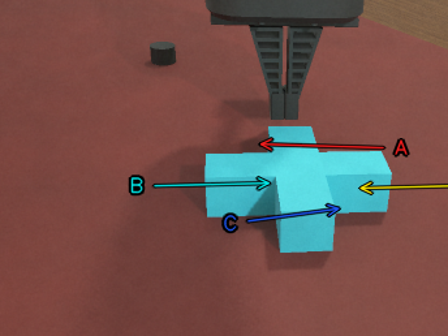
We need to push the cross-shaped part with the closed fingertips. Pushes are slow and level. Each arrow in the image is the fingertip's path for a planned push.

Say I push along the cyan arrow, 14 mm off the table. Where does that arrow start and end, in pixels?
From (154, 185) to (268, 183)

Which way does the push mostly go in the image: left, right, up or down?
right

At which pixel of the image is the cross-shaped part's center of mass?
(297, 182)

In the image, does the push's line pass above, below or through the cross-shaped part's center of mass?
Through it

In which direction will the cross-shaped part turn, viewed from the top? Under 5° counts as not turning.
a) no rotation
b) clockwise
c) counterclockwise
a
